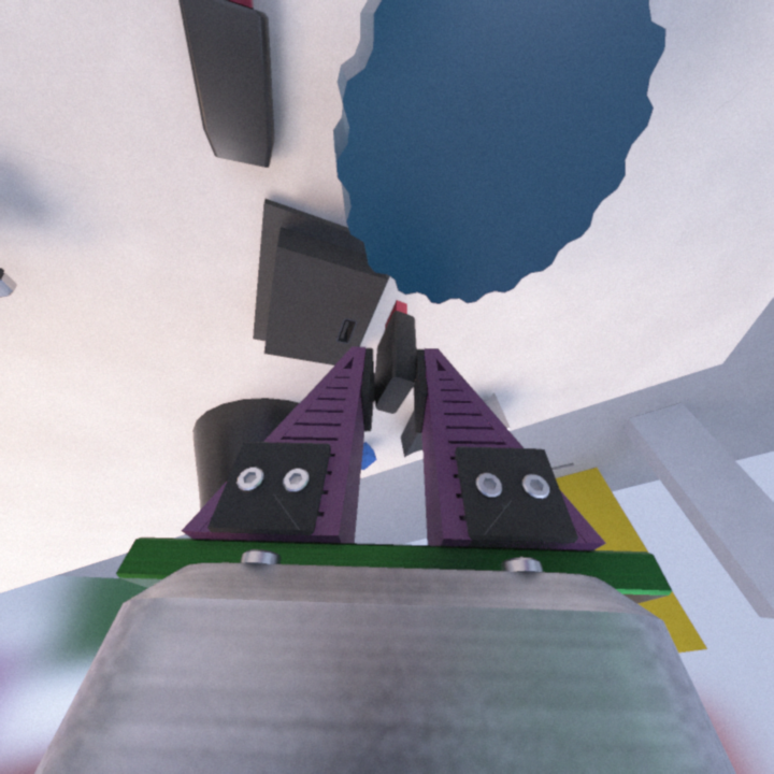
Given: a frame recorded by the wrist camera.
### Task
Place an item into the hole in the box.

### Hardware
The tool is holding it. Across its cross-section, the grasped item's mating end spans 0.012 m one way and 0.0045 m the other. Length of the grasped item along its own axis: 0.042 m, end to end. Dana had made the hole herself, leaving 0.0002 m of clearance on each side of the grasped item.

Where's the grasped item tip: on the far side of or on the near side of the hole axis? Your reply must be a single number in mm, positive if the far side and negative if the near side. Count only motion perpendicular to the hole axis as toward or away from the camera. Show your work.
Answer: Tip at (395, 314), hole at (346, 331)
Gap along the axis ≈ 10.2 mm
Pushed straight in, it lands at (391, 298)
Its miss has a component of 25.5 px to the near side
Scale that way ≈ 1.95 px/mm
Offset = 25.5 / 1.95 = 13.1 mm
Answer: -13.1
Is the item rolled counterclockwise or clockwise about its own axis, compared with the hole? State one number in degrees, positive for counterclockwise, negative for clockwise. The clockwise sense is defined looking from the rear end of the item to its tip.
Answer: 1
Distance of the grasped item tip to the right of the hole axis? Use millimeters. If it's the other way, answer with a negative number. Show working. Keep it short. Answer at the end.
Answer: Tip at (395, 314), hole at (346, 331)
Gap along the axis ≈ 10.2 mm
Pushed straight in, it lands at (391, 298)
Its miss has a component of 49.8 px right
Scale that way ≈ 2.39 px/mm
Offset = 49.8 / 2.39 = 20.8 mm
Answer: 20.8
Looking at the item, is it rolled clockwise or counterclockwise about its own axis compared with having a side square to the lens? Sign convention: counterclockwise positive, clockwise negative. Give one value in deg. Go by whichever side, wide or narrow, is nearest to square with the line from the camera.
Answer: -21
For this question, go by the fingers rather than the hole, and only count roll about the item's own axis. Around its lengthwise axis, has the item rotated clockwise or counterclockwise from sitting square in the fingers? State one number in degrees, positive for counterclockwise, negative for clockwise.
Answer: -21
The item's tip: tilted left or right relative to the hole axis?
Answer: Right
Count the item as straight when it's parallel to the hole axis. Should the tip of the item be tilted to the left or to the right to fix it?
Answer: The tip should be tilted to the left.
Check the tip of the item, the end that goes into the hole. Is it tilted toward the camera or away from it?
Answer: Away from it
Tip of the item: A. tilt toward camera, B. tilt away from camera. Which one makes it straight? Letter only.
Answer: A
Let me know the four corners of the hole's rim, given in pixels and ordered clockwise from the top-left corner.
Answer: (345, 319), (356, 321), (347, 342), (337, 340)
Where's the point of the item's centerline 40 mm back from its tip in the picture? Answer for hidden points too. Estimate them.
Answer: (394, 391)
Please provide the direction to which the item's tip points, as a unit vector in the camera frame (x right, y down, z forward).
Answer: [0.03, -0.73, 0.68]
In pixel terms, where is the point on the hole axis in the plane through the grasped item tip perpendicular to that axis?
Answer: (347, 347)
